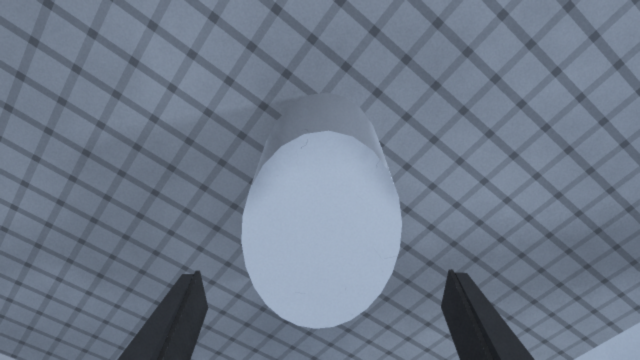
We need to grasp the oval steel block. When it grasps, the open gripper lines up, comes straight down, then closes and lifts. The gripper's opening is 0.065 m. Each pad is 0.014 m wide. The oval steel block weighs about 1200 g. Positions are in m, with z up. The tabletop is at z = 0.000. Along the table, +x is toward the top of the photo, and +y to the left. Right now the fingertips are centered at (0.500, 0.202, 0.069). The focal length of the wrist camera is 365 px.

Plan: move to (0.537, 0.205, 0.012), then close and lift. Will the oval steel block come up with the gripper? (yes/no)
no
